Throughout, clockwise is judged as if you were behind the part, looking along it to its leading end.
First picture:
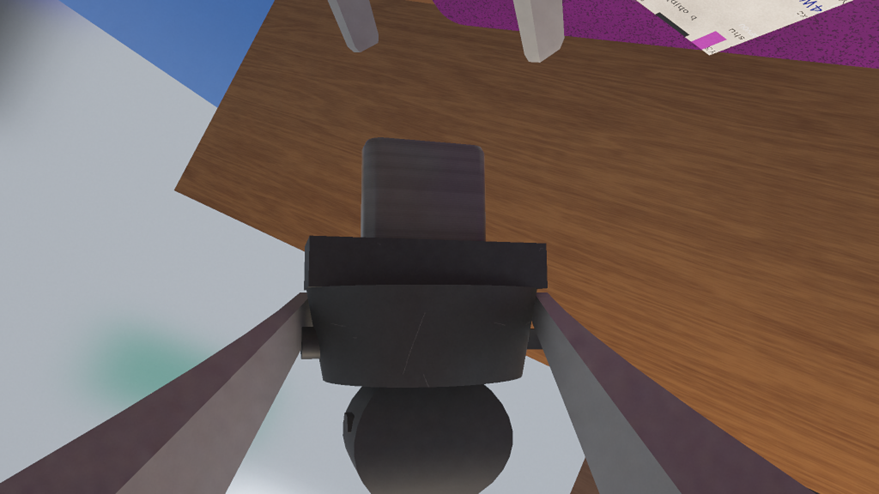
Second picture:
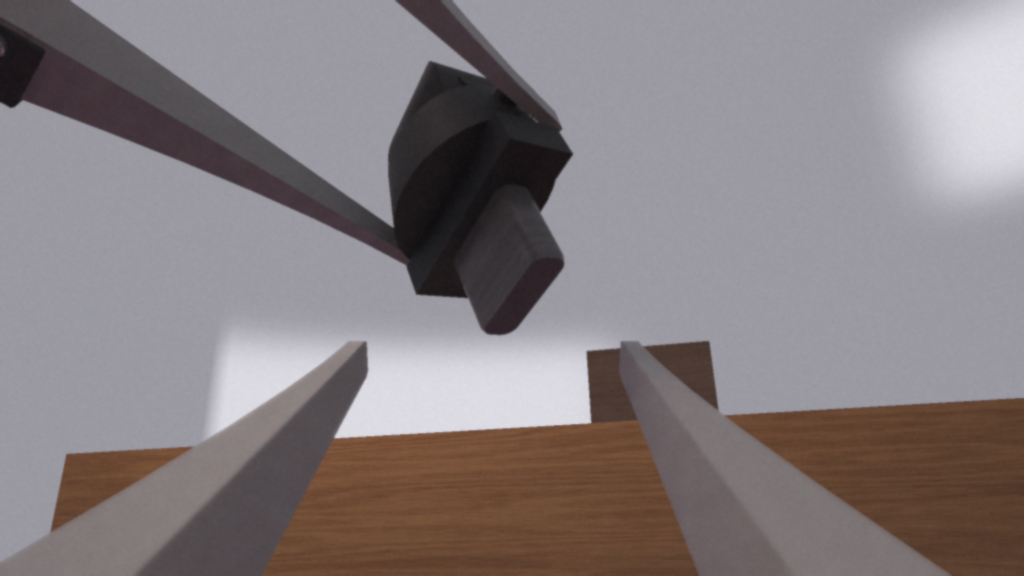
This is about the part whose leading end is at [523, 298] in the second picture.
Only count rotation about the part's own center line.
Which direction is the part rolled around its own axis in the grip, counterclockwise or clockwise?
clockwise
